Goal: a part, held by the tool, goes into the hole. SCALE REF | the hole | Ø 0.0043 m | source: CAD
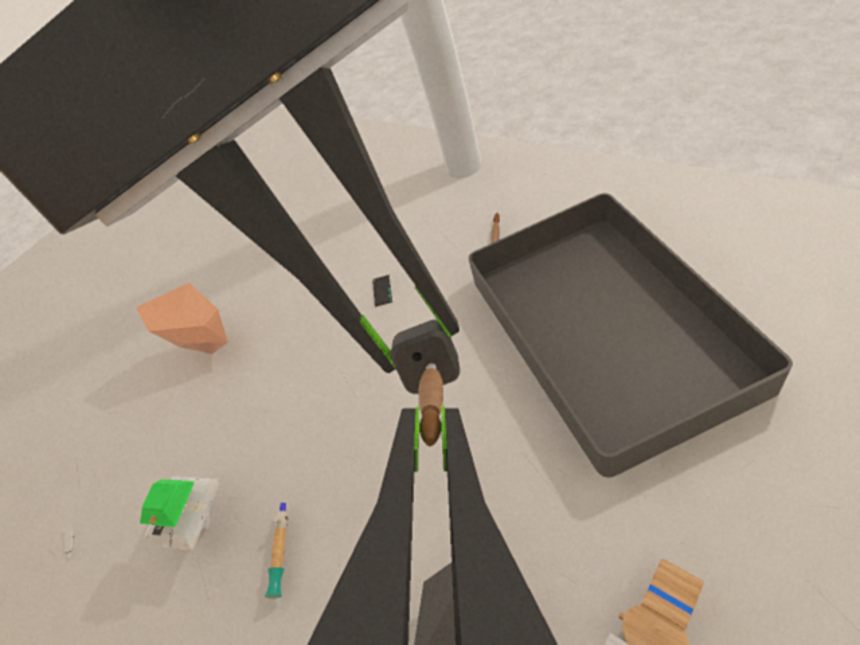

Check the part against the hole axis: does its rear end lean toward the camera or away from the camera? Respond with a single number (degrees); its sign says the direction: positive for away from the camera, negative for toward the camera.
1

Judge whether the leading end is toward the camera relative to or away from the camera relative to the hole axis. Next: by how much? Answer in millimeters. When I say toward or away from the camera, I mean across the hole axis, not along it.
4.4 mm away

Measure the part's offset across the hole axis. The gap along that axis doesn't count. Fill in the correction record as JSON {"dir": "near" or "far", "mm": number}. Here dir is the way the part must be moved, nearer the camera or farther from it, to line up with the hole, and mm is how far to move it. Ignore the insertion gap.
{"dir": "near", "mm": 4.4}
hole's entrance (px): (417, 356)
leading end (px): (431, 367)
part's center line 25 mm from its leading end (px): (430, 396)
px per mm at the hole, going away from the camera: 2.3
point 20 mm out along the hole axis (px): (416, 377)
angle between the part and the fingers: 1°
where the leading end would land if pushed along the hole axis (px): (431, 367)
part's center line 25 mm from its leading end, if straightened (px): (431, 394)
